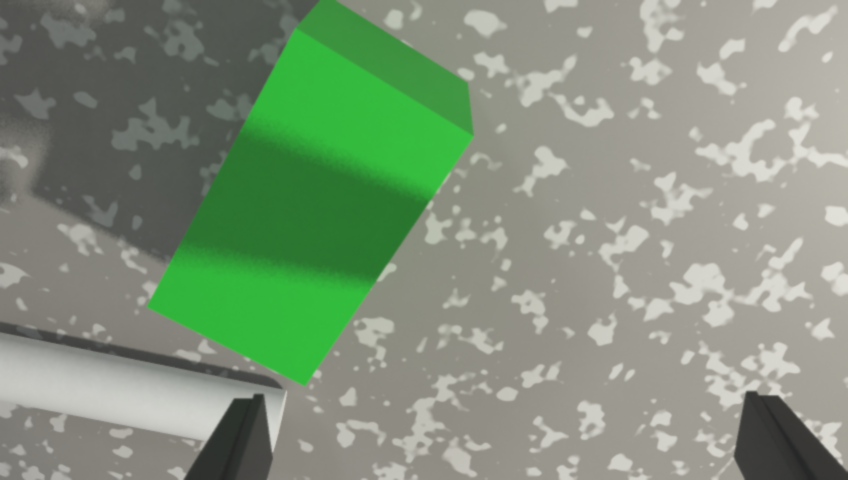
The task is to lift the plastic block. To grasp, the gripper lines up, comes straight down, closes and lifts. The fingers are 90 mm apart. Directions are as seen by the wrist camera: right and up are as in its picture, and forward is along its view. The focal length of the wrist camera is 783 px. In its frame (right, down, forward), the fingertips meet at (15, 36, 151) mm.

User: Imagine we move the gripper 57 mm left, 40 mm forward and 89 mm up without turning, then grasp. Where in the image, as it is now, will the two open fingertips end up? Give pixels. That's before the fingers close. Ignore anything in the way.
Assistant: (67, 25) and (434, 18)

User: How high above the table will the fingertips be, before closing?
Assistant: 10 mm

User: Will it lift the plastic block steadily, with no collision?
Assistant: No
